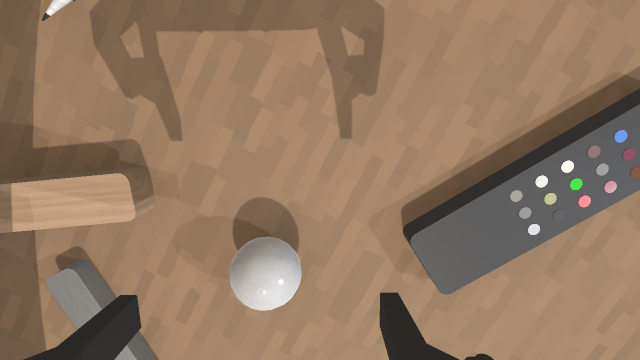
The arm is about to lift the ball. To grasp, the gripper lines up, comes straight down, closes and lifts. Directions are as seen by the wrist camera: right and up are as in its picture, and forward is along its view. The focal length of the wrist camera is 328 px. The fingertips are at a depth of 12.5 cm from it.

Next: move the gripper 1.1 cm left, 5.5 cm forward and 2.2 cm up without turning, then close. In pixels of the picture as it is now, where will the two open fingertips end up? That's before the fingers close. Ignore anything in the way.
[174, 232] and [341, 230]

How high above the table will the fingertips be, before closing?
3.0 cm

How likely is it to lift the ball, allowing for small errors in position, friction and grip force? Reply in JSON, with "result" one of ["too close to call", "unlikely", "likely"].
{"result": "unlikely"}

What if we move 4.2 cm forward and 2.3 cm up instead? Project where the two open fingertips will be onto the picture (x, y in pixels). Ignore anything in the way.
[184, 233] and [364, 232]

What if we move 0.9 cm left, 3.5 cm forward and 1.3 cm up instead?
[159, 256] and [347, 254]

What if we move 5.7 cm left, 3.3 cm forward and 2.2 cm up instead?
[58, 237] and [249, 235]

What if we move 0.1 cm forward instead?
[140, 310] and [379, 307]
